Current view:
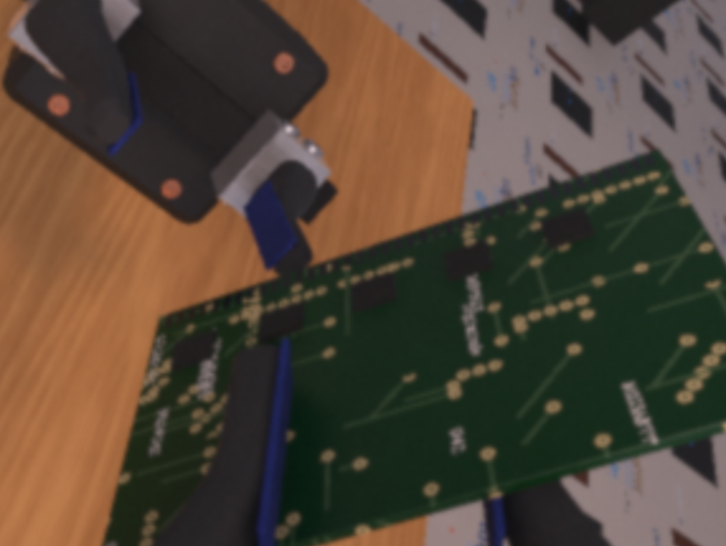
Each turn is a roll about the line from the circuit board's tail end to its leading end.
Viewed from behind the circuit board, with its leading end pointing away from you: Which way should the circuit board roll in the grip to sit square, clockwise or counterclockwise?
Clockwise
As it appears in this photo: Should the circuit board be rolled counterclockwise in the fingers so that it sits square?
No
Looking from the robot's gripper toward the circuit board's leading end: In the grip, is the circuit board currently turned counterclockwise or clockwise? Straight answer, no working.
Counterclockwise
